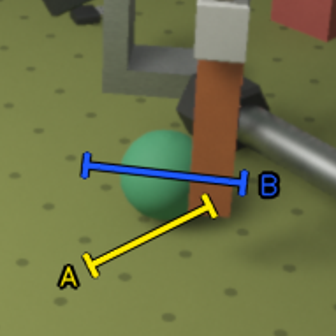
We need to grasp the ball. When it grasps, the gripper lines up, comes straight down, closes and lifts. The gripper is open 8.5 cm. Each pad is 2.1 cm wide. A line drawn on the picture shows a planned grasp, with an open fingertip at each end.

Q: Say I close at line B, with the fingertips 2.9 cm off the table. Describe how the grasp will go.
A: It's held firmly, and lifts cleanly.
